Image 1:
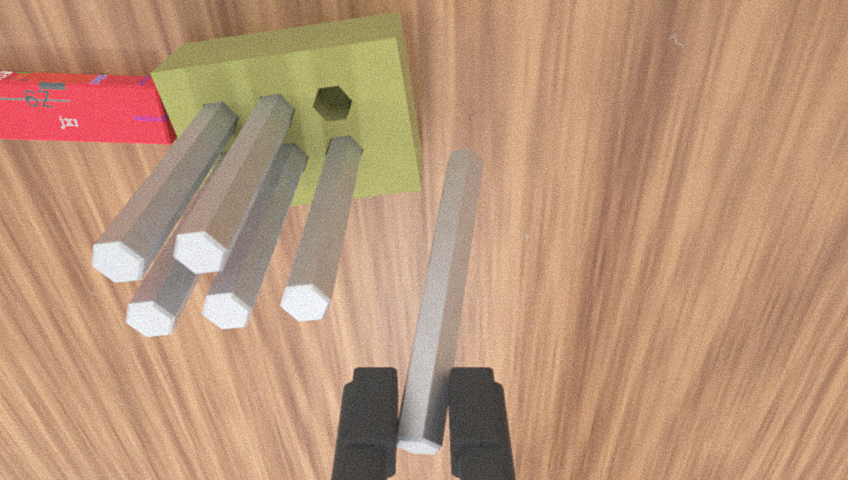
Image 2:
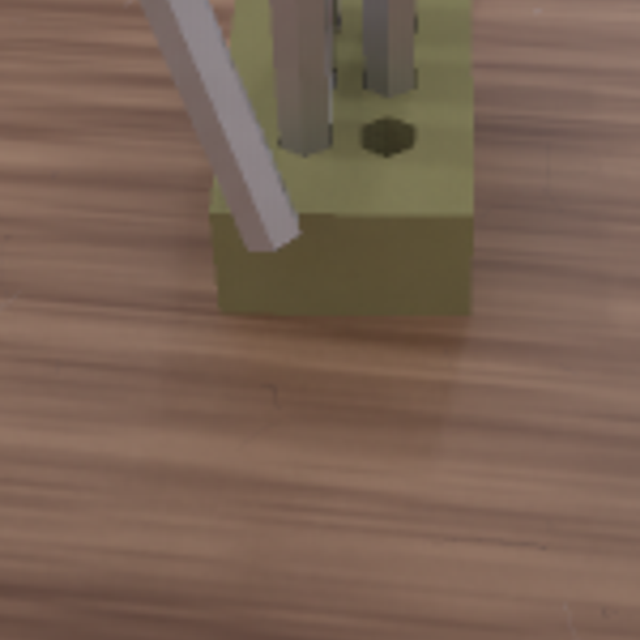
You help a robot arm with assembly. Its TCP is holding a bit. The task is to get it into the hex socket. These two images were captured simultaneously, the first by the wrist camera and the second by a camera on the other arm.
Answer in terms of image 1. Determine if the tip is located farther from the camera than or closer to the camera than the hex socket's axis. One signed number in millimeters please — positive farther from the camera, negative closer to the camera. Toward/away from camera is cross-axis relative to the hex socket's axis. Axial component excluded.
6.6
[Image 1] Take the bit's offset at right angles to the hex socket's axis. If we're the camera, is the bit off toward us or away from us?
away from us
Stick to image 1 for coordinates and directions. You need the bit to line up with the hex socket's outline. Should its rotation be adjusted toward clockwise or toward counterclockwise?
It should be adjusted toward clockwise.
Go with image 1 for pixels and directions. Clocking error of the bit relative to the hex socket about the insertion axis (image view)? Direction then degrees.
CCW 9 deg
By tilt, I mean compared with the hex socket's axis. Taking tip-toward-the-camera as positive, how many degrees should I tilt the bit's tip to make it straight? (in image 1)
-21 degrees
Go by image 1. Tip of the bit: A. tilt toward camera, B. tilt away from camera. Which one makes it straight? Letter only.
B
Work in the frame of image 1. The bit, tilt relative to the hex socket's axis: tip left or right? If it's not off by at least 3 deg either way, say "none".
Right
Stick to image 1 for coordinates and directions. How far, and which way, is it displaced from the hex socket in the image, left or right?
29.4 mm right
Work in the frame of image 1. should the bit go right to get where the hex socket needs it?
no
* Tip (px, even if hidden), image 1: (465, 159)
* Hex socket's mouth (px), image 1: (332, 104)
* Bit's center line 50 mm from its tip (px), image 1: (428, 380)
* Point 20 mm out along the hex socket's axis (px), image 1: (318, 146)
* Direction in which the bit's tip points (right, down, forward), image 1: [0.16, -0.81, 0.56]
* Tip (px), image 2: (274, 237)
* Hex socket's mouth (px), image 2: (387, 136)
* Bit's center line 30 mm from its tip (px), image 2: (189, 37)
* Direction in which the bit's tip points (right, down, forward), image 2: [0.33, 0.80, 0.50]
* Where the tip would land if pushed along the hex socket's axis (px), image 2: (277, 272)
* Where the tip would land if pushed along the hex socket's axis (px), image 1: (464, 146)
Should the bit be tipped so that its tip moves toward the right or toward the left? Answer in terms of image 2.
Its tip should move toward the left.
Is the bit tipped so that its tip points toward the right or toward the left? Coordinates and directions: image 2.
Its tip points toward the right.
